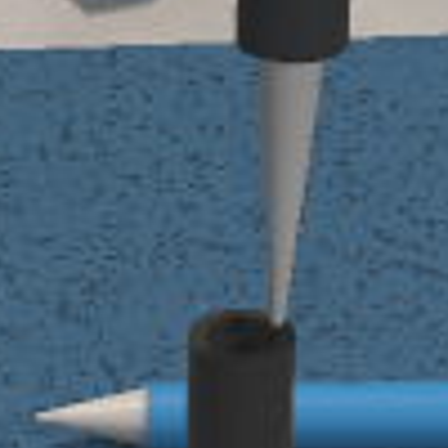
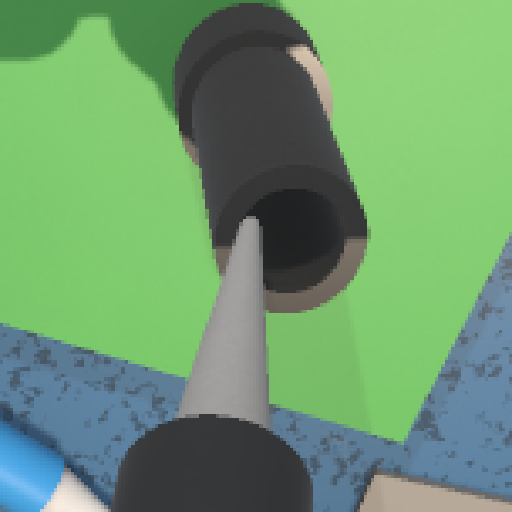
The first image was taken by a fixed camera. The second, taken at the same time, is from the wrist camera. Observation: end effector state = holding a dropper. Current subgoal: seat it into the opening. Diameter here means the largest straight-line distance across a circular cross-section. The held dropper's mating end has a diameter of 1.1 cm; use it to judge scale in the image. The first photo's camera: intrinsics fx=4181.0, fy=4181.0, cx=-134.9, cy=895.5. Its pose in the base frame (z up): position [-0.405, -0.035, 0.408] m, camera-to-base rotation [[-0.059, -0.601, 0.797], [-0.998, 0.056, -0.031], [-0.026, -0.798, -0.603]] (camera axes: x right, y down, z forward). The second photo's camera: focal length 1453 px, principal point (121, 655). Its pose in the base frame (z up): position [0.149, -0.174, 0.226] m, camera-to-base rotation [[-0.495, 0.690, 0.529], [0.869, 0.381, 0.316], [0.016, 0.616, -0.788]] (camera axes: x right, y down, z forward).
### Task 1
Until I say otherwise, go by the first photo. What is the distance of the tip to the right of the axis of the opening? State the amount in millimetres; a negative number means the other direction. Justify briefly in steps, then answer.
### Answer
Tip at (276, 322), opening at (242, 335)
Gap along the axis ≈ 1.9 mm
Pushed straight in, it lands at (275, 332)
Its miss has a component of 33.7 px to the right
Scale that way ≈ 6.11 px/mm
Offset = 33.7 / 6.11 = 5.5 mm
So: +5.5
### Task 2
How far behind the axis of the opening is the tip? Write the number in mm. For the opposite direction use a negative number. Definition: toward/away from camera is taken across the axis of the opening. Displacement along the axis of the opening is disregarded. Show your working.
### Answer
The first photo: tip at (276, 322), opening at (242, 335)
The second photo: tip at (250, 225), opening at (290, 241)
Let g be the gap along the axis, d the offset away from the first photo's camera, and s the offset to the right in the first photo
s ≈ 5.5 mm
In the first photo it looks 2.1 mm out along the axis: 0.87 g + 0.49 d = 2.1
In the second photo it looks -3.8 mm across the axis (right is positive): -0.84 d - 0.55 s = -3.8
Solving: g = 1.9 mm, d = 0.9 mm
So: +0.9
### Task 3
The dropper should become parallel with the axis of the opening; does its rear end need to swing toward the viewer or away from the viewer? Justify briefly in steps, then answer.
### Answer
If it were straight, the dropper would be seen about 61° from end-on
It's seen about 73° from end-on
Its rear end leans 73 - 61 = 12° away from the viewer, so its tip points toward the viewer
So: Toward
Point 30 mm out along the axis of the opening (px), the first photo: (247, 170)
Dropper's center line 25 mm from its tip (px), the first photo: (284, 173)
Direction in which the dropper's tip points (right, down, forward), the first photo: [-0.01, 0.91, 0.42]
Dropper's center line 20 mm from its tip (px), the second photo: (236, 328)
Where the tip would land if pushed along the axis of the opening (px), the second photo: (249, 219)
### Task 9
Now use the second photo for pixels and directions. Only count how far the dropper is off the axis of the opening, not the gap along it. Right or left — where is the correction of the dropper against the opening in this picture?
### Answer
Right
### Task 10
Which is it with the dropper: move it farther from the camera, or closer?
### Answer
Move it farther from the camera, 4.0 mm.
